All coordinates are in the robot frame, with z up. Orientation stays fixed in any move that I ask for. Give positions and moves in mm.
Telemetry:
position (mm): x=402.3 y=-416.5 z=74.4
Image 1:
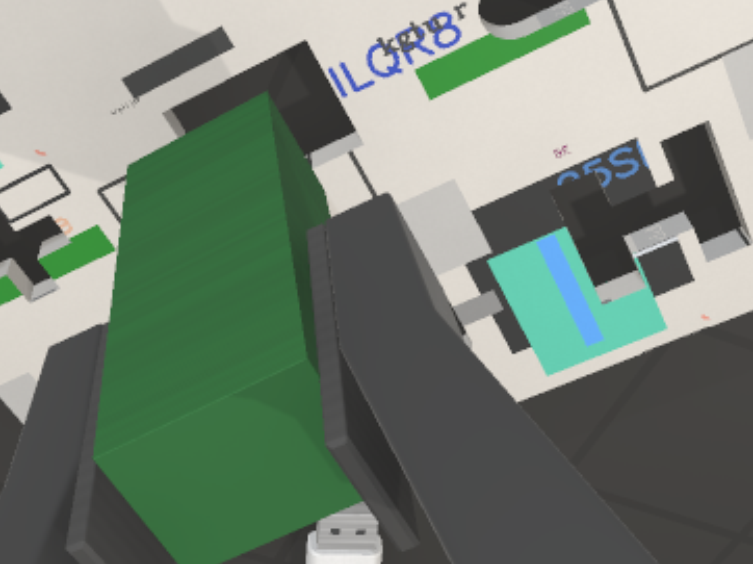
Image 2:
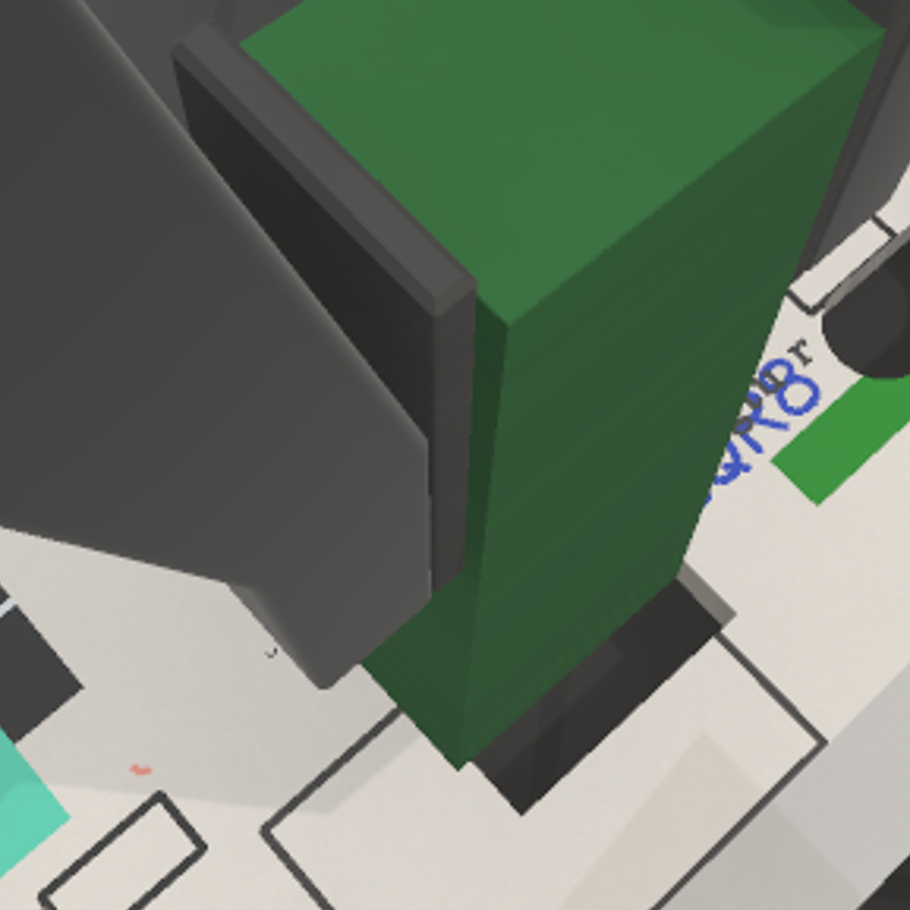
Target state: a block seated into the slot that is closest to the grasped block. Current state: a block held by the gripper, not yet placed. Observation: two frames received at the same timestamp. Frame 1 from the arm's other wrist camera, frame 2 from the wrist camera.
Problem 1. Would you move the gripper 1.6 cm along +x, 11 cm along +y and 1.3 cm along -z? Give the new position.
x=418.3 y=-306.5 z=61.4
